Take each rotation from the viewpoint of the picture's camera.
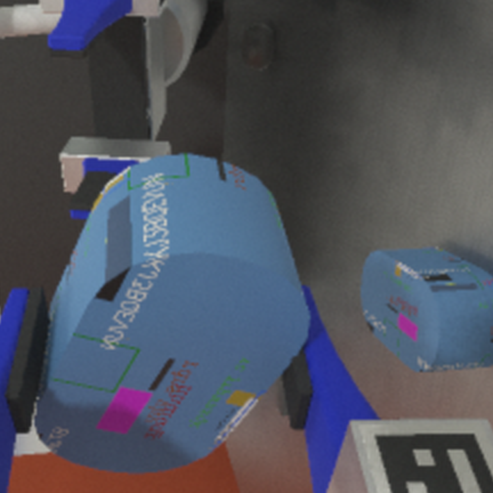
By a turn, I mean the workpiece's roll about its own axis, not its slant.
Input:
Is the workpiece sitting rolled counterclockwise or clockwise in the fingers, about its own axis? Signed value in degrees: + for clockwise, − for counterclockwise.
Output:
24
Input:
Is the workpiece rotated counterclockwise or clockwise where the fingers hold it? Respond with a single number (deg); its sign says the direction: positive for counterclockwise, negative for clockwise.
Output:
-24
